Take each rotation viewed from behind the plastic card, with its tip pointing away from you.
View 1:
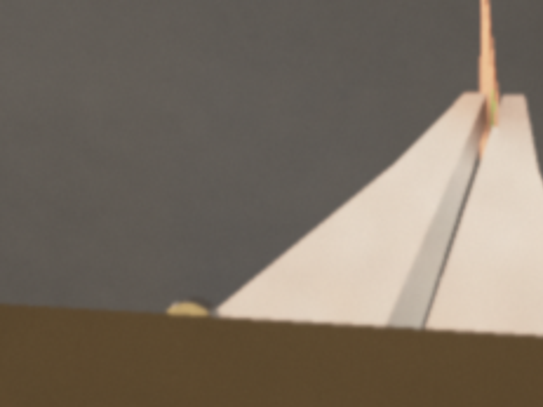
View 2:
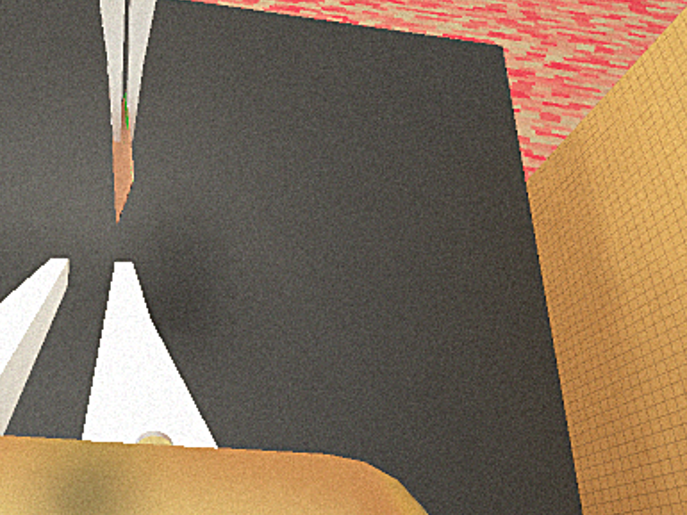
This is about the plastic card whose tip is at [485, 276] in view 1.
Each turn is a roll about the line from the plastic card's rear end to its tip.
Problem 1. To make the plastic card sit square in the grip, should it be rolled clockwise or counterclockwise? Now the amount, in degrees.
clockwise, 9 deg

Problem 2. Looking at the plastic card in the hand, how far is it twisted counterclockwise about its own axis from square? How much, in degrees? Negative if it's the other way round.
9
